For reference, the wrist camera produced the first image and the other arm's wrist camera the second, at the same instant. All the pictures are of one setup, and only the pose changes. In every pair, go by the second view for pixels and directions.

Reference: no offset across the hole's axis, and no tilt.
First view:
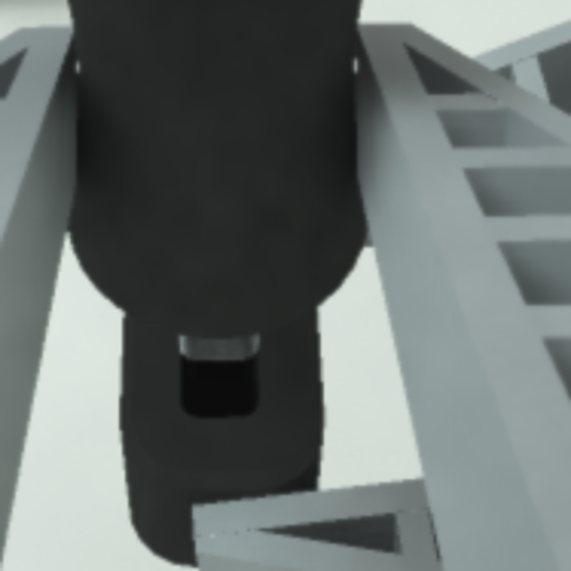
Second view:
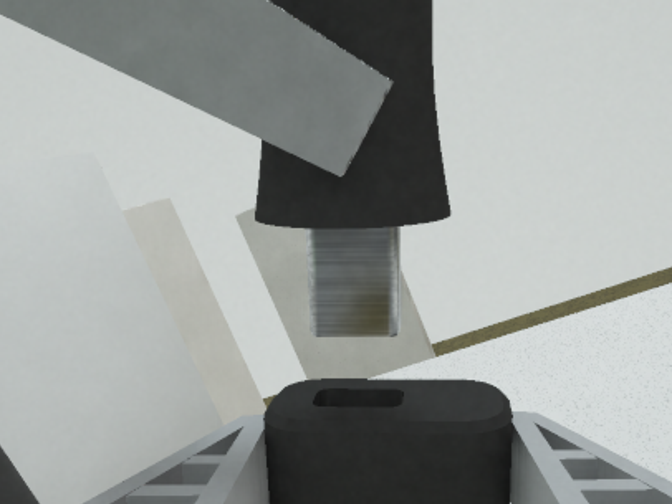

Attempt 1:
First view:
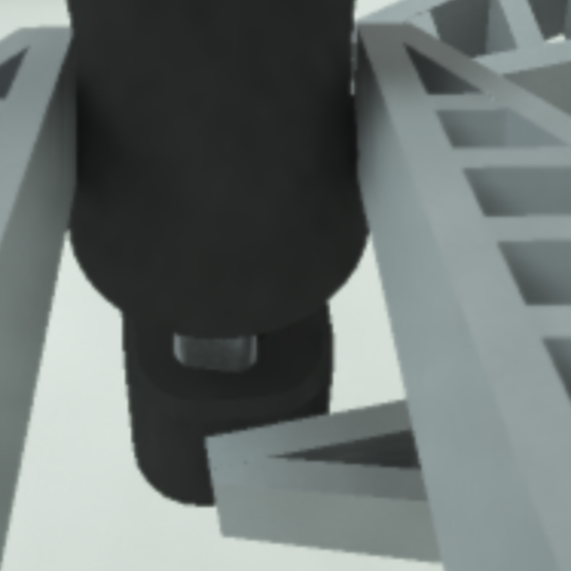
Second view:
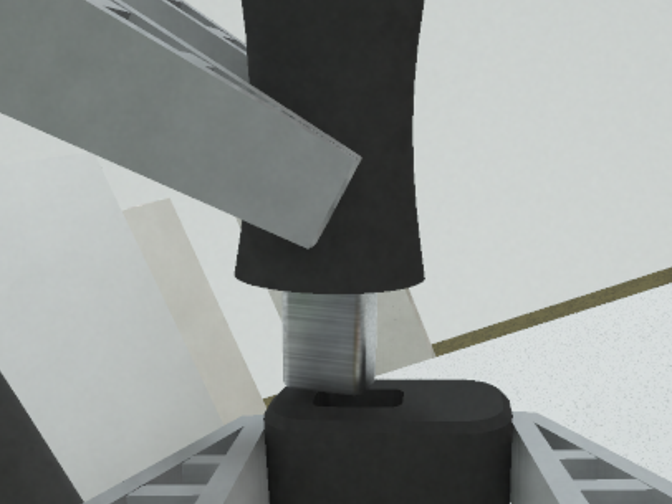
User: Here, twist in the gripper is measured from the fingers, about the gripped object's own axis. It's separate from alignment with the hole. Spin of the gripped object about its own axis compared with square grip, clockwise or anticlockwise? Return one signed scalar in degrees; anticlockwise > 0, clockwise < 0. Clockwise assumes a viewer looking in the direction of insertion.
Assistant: -8
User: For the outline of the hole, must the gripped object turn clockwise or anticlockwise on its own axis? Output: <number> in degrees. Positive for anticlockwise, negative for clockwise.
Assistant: 13
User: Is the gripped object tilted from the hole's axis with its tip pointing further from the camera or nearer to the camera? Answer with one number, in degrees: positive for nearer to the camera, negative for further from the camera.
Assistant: 0
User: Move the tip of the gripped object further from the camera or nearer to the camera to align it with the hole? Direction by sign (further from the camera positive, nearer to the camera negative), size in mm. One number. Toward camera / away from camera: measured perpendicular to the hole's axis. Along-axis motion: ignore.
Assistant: -0.8
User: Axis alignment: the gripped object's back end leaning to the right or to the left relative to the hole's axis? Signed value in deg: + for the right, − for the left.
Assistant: 3
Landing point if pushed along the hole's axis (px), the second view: (329,396)
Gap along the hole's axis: 1.9 mm

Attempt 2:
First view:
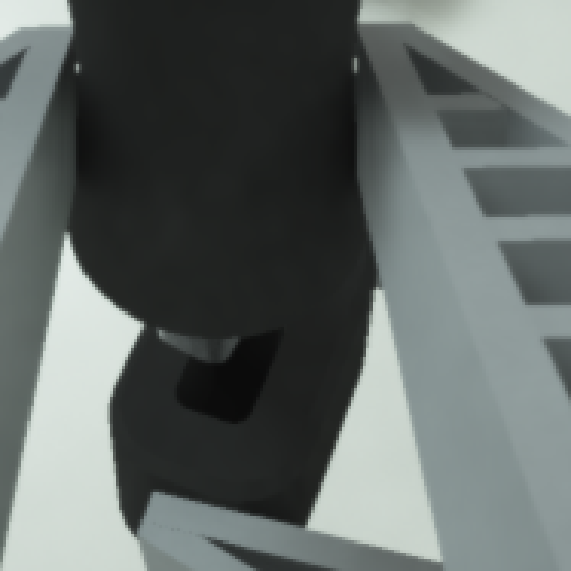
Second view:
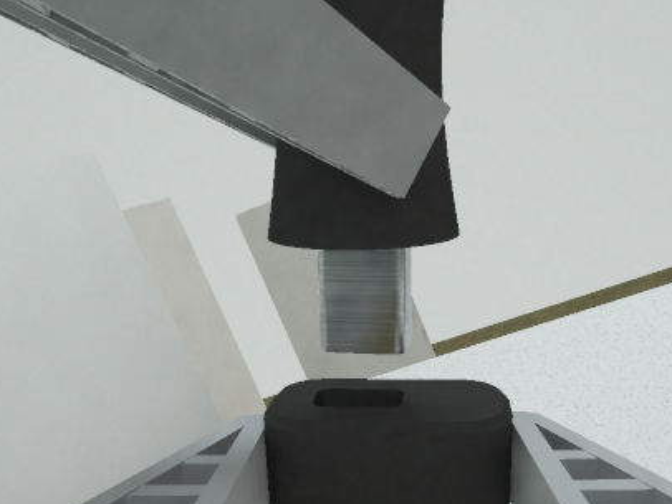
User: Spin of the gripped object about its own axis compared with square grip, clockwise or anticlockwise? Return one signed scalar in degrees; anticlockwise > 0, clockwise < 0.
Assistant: -29
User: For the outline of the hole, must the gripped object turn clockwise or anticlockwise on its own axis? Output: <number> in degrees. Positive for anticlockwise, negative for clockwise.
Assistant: 8
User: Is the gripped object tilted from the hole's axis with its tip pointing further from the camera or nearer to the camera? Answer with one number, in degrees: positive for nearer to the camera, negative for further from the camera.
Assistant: 0
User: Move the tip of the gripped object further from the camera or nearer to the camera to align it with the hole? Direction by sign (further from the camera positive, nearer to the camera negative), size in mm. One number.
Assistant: -1.5
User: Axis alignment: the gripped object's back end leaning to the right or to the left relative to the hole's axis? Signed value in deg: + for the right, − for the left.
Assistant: 0
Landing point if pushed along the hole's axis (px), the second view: (368,393)
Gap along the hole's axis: 6.9 mm
